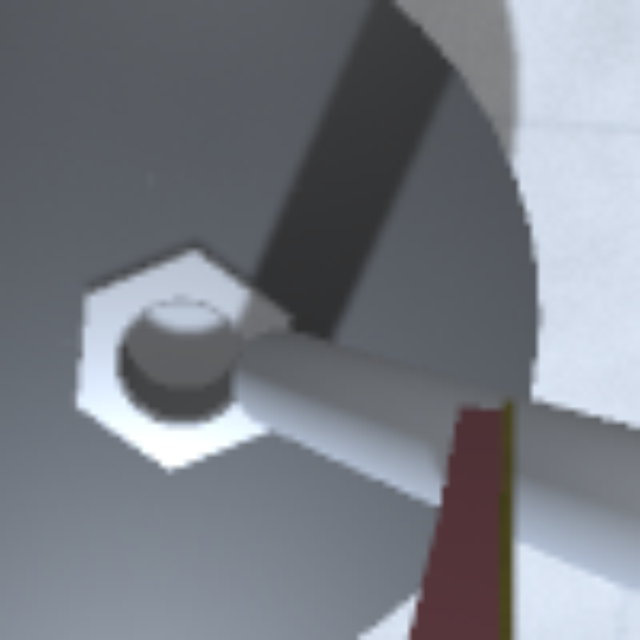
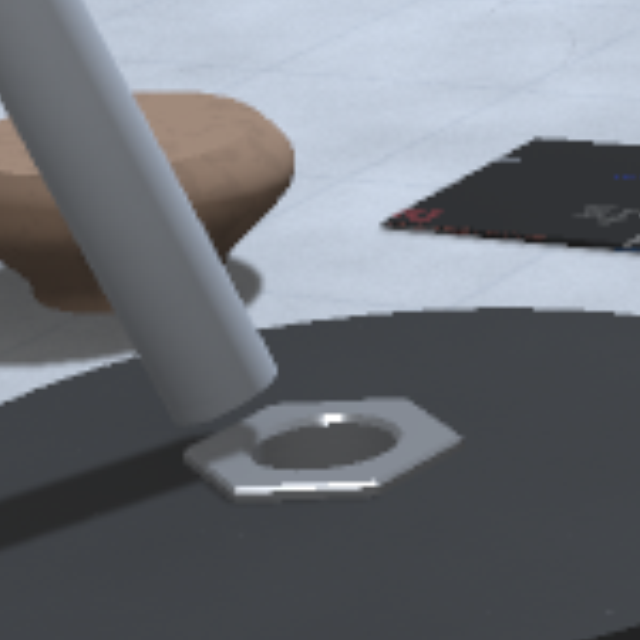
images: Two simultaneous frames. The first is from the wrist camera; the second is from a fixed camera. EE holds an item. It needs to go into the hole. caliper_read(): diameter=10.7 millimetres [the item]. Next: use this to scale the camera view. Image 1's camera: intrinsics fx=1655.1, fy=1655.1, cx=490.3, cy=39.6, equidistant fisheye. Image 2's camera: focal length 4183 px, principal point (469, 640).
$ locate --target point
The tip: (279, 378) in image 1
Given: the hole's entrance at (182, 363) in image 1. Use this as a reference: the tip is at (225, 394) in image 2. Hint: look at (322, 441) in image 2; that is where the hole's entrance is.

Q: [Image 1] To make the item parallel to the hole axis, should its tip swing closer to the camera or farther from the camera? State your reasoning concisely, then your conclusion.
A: Tip at (279, 378)
50 mm back along its center line: (493, 457)
If it were straight, that would be at (309, 585)
The difference has a component of 100.5 px closer to the camera
At about 11.5 px/mm, that's 100.5 / 11.5 = 8.7 mm
Its back end leans asin(8.7 / 50) = 10° that way, so its tip points farther from the camera
=> closer
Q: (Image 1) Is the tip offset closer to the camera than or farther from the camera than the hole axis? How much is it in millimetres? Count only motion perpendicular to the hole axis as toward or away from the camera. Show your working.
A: Image 1: tip at (279, 378), hole at (182, 363)
Image 2: tip at (225, 394), hole at (322, 441)
Let g be the gap along the axis, d the offset away from image 1's camera, and s the offset to the right in image 1
s ≈ 10.4 mm
In image 1 it looks 1.1 mm out along the axis: 0.32 g + 0.94 d - 0.09 s = 1.1
In image 2 it looks 5.3 mm out along the axis: 0.94 g + 0.29 d + 0.17 s = 5.3
Solving: g = 3.5 mm, d = 1.0 mm
=> 1.0 mm farther
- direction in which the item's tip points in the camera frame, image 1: [-0.45, 0.06, 0.89]
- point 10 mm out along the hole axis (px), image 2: (311, 337)
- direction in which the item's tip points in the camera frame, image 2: [0.43, 0.83, 0.36]
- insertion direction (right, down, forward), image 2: [0.09, 0.92, 0.38]
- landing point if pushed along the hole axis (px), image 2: (229, 429)
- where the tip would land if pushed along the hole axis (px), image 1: (278, 368)
